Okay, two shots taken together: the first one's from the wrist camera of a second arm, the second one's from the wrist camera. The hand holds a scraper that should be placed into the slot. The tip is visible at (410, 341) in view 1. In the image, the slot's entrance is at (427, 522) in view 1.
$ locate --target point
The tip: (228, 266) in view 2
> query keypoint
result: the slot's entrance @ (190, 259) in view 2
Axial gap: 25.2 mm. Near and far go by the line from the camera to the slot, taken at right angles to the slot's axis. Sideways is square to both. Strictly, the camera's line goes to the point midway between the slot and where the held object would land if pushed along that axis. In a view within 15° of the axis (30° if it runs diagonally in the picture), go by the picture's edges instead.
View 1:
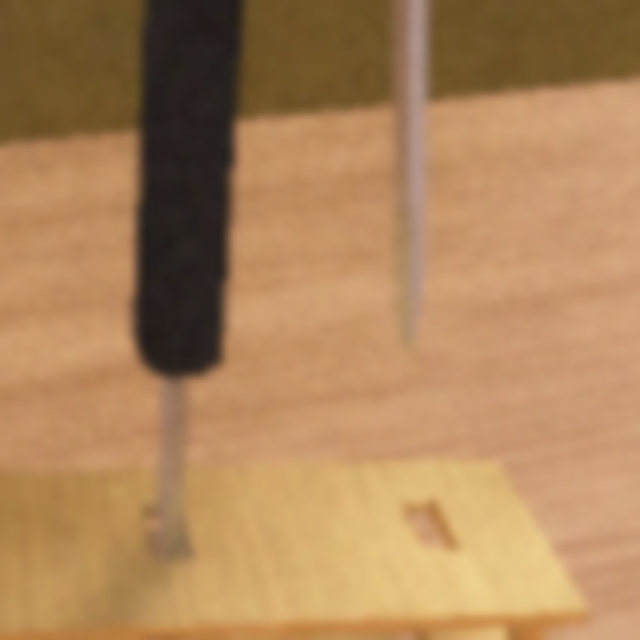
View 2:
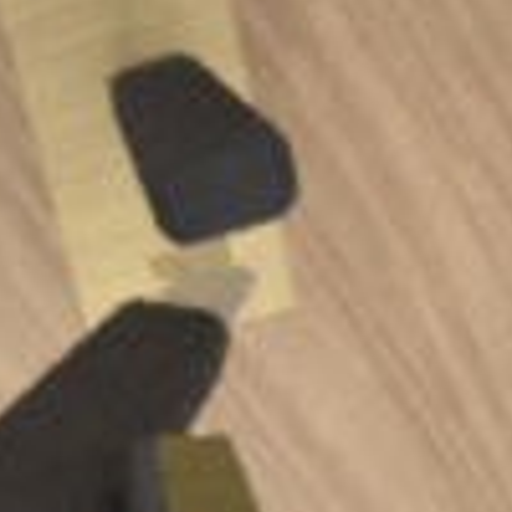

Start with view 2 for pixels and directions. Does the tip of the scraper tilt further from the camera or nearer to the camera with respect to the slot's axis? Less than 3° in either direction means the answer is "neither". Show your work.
Tip at (228, 266)
50 mm back along its center line: (184, 321)
If it were straight, that would be at (276, 353)
The difference has a component of 65.6 px nearer to the camera
At about 6.65 px/mm, that's 65.6 / 6.65 = 9.9 mm
Its tail end leans asin(9.9 / 50) = 11° that way, so its tip points further from the camera
Final answer: further
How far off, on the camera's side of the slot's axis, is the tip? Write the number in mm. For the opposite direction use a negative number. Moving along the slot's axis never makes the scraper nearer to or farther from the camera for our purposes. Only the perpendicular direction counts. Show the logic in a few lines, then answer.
View 2: tip at (228, 266), slot at (190, 259)
View 1: tip at (410, 341), slot at (427, 522)
Let g be the gap along the axis, d the offset away from view 2's camera, and s the offset to the right in view 2
s ≈ 5.6 mm
In view 2 it looks 4.1 mm out along the axis: 0.26 g + 0.96 d - 0.04 s = 4.1
In view 1 it looks 23.7 mm out along the axis: 0.87 g + 0.25 d + 0.43 s = 23.7
Solving: g = 25.1 mm, d = -2.3 mm
Final answer: 2.3
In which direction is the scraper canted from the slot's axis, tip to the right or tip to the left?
right
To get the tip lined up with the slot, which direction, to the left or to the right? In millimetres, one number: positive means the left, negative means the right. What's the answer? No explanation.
5.6
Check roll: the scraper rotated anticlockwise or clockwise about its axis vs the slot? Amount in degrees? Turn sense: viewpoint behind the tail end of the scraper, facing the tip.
clockwise, 22°
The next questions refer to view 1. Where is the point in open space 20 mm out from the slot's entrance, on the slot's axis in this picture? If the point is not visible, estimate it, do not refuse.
(441, 392)
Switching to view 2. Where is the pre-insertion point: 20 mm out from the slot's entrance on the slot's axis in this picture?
(202, 285)
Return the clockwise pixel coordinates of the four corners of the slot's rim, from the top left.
(153, 259), (222, 239), (227, 259), (158, 278)
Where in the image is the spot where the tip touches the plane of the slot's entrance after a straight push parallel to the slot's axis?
(211, 234)
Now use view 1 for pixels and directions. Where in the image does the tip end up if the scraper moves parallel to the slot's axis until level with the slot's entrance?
(393, 505)
